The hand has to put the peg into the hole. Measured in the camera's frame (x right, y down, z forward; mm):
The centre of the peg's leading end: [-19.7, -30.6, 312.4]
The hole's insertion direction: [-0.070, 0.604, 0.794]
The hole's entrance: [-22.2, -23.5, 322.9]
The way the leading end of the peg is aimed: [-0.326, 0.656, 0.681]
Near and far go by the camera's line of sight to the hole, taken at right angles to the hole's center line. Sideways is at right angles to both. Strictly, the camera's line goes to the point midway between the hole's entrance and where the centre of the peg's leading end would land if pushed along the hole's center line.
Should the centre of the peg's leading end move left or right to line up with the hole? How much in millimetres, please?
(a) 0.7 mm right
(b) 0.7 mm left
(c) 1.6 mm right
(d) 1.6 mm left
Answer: d

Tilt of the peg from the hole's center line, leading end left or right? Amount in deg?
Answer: 15° left

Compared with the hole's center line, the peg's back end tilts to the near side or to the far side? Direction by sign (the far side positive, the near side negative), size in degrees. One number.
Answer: +6

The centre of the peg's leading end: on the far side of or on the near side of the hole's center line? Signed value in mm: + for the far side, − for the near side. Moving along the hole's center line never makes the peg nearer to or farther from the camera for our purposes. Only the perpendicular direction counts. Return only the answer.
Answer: -0.8
